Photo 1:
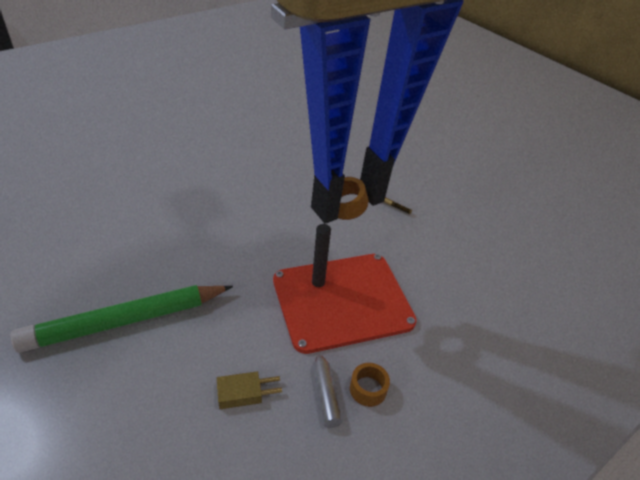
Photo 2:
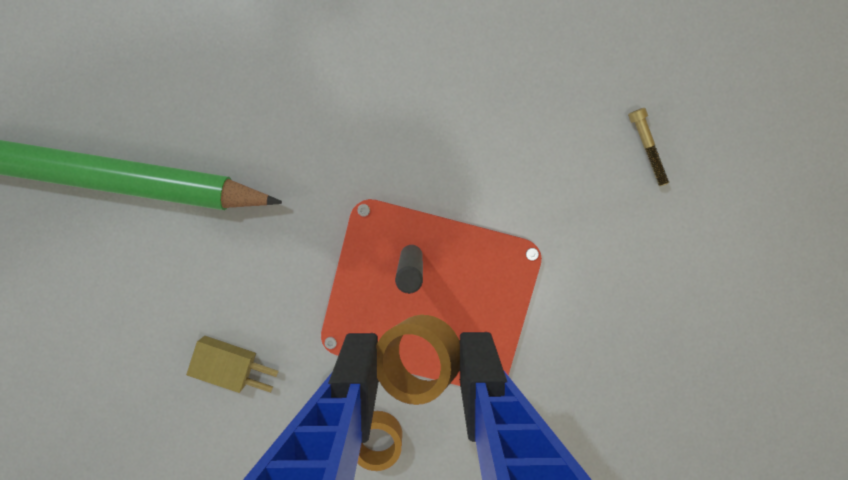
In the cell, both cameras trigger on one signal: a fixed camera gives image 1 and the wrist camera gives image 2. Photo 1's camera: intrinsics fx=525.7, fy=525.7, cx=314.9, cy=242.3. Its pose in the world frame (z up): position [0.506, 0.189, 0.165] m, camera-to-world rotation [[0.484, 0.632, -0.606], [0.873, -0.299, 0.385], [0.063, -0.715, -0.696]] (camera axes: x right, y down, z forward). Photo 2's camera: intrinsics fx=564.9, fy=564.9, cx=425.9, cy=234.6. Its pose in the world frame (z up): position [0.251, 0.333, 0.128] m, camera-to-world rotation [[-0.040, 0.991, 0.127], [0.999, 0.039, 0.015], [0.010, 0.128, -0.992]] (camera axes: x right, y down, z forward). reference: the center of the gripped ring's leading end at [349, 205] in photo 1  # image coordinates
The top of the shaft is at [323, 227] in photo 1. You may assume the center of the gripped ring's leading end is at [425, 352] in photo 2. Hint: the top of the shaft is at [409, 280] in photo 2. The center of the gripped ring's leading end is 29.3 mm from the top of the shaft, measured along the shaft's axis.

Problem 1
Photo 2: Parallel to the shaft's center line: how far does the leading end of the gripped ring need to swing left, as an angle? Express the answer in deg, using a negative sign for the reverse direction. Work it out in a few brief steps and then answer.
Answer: Leading end at [425, 352]
10 mm back along its center line: [414, 361]
If it were straight, that would be at [426, 363]
The difference has a component of 11.6 px left
At about 3.46 px/mm, that's 11.6 / 3.46 = 3.4 mm
Its back end leans asin(3.4 / 10) = 20° that way, so its leading end points right
Answer: 20

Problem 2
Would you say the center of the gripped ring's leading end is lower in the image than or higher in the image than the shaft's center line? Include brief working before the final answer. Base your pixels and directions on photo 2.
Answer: Leading end at [425, 352], shaft at [409, 280]
Gap along the axis ≈ 29.3 mm
Pushed straight on, it lands at [425, 324]
Its miss has a component of 44.4 px toward the bottom of the picture
Scale that way ≈ 2.74 px/mm
Offset = 44.4 / 2.74 = 16.2 mm
Answer: Lower

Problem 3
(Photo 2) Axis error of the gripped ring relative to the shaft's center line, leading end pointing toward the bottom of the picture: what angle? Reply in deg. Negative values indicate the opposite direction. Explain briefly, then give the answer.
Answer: Leading end at [425, 352]
10 mm back along its center line: [414, 361]
If it were straight, that would be at [426, 363]
The difference has a component of 1.5 px toward the top of the picture
At about 3.33 px/mm, that's 1.5 / 3.33 = 0.5 mm
Its back end leans asin(0.5 / 10) = 3° that way, so its leading end points toward the bottom of the picture
Answer: 3
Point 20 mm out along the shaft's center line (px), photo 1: [326, 204]
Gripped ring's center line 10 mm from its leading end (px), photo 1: [346, 194]
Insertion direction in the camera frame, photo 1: [-0.06, 0.72, 0.70]
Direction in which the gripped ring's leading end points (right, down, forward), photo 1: [0.25, 0.59, 0.77]
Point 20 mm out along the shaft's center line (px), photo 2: [407, 293]
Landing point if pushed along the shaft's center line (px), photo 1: [344, 240]

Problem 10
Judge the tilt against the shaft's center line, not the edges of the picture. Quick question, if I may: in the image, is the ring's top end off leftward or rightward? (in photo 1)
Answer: It is off 17° leftward.

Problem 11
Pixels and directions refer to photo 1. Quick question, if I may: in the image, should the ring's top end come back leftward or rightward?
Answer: It should come back 17° rightward.
